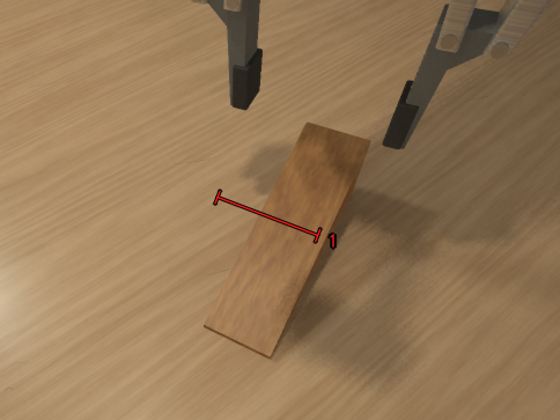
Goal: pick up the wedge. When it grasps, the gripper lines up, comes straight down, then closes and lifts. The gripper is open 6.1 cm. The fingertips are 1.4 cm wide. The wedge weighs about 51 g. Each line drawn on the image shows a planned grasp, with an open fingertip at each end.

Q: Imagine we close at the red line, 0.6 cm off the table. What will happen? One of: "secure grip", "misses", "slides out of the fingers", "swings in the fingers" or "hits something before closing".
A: hits something before closing
